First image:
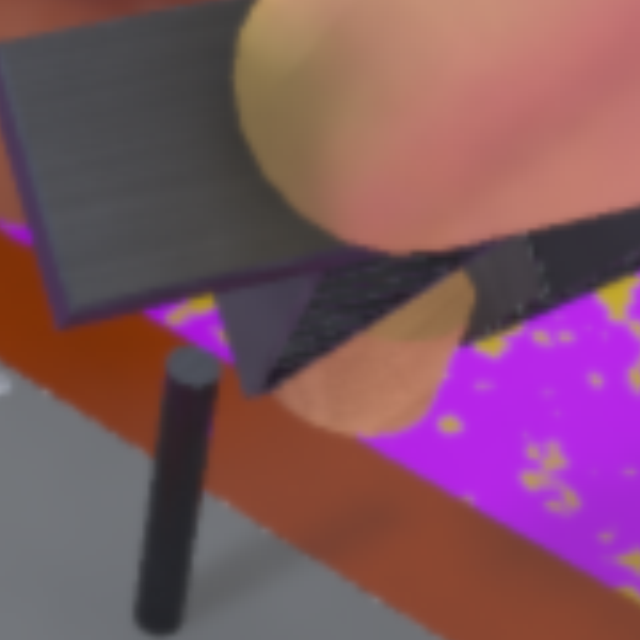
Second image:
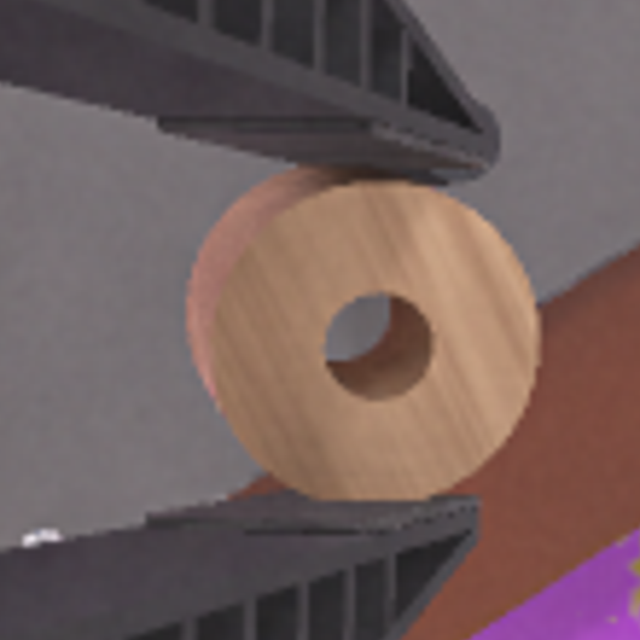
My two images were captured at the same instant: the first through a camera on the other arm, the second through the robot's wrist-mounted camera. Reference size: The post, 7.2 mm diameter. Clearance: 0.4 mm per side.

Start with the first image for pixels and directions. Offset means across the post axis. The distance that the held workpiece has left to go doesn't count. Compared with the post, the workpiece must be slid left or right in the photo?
Left
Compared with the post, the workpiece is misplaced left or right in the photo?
Right
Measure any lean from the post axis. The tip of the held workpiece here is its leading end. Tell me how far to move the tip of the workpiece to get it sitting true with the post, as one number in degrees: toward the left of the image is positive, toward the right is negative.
-7°
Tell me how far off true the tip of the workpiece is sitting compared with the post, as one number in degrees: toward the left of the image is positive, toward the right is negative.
7°
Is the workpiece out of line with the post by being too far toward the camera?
Yes
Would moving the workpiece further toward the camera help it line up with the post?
No
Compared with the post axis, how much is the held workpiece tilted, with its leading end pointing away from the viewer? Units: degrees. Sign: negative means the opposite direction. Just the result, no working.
-3
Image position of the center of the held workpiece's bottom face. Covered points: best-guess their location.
[340, 366]
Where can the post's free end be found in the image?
[194, 365]
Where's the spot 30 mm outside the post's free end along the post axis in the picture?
[218, 191]
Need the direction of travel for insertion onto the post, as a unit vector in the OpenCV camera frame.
[-0.02, 0.80, 0.59]
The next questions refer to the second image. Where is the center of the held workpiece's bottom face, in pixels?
[340, 311]
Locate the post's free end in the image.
[459, 139]
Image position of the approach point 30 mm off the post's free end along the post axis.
[565, 116]
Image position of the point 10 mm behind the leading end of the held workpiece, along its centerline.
[363, 332]
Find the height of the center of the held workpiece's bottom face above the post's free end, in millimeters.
7 mm
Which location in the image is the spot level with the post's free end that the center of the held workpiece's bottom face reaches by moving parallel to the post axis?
[324, 309]
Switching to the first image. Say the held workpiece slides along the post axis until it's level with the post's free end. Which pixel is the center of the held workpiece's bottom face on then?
[333, 402]
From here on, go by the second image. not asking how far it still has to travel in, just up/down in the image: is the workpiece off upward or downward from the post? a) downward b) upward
a
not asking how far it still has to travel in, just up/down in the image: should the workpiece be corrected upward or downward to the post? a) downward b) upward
b
